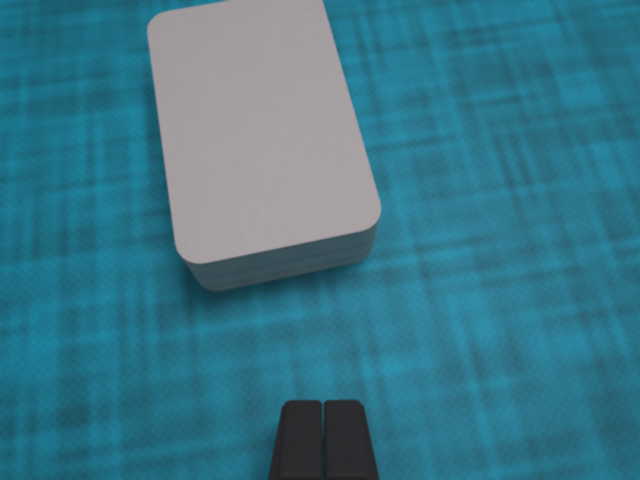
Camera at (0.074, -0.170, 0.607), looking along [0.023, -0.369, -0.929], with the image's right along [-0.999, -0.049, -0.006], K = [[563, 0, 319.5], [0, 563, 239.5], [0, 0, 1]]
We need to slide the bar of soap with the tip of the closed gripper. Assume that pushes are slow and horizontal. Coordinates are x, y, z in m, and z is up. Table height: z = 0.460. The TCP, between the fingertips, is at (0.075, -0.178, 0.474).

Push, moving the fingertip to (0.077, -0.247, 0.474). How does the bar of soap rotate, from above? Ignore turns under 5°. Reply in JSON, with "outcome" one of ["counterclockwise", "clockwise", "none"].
{"outcome": "counterclockwise"}

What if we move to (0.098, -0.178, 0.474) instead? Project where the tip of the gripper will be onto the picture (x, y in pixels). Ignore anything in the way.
(220, 421)
